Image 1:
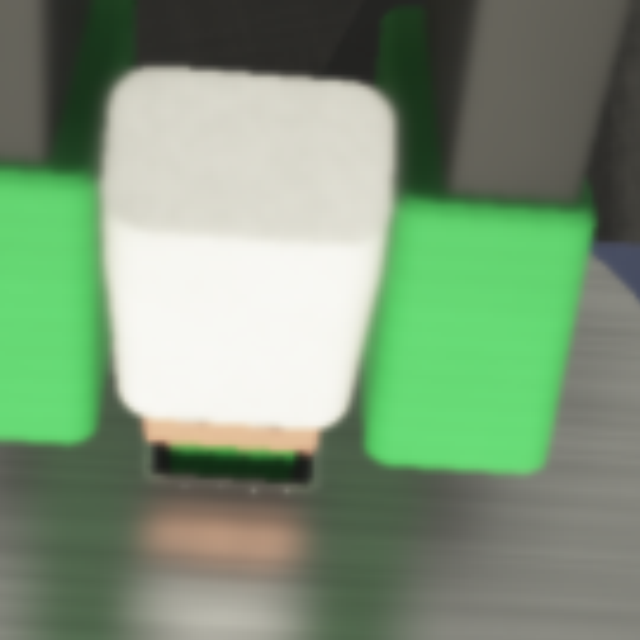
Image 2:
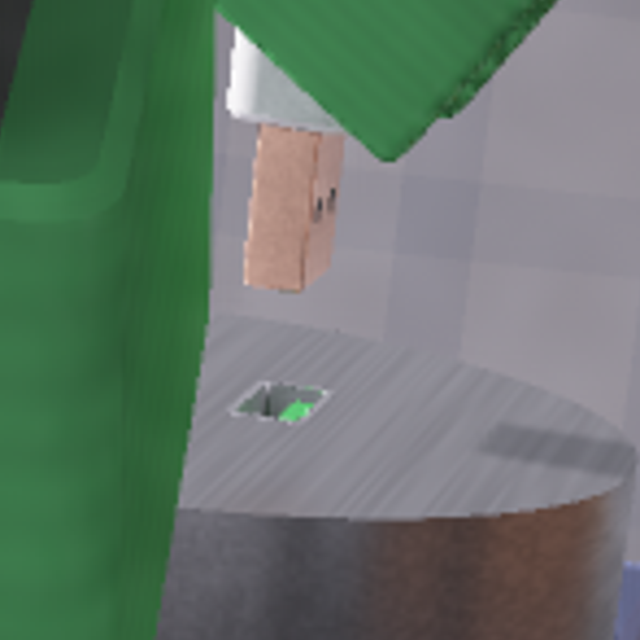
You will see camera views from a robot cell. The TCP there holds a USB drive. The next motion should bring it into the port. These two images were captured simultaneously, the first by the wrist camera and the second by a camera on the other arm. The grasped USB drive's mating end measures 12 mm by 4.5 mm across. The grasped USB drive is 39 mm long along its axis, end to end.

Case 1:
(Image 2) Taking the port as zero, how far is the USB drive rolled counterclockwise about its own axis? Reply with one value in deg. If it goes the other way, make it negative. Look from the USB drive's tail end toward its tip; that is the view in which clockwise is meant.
0
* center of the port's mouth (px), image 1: (232, 450)
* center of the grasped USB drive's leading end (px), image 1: (232, 417)
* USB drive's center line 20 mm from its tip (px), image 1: (239, 305)
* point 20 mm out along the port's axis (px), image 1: (239, 352)
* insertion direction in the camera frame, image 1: [-0.07, 0.32, 0.95]
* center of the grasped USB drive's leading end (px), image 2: (286, 277)
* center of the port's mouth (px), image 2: (281, 401)
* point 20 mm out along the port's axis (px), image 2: (311, 135)
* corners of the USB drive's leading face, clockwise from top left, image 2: (241, 285), (272, 260), (330, 269), (301, 294)
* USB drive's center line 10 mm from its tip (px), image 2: (301, 143)
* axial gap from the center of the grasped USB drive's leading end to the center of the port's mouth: 9.3 mm
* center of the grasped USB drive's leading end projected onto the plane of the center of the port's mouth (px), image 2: (273, 399)
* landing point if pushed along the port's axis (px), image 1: (229, 458)

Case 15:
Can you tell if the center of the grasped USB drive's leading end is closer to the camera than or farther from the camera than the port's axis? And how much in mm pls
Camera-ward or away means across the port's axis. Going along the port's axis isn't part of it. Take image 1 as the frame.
0.7 mm closer

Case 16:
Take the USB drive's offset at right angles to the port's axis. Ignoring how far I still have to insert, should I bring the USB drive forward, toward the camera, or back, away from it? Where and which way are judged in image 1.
I should bring it back.

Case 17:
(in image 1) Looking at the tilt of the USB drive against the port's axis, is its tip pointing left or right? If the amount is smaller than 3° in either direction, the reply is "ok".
ok
